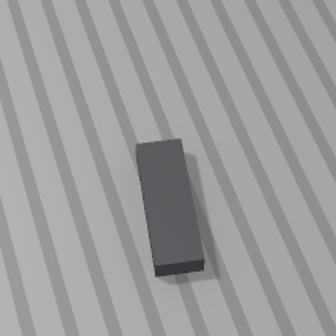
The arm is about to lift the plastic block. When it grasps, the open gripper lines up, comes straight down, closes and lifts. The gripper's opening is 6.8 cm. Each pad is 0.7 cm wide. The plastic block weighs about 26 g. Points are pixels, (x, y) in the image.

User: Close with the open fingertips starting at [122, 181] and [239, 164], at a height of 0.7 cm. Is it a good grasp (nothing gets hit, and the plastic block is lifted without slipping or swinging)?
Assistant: Yes
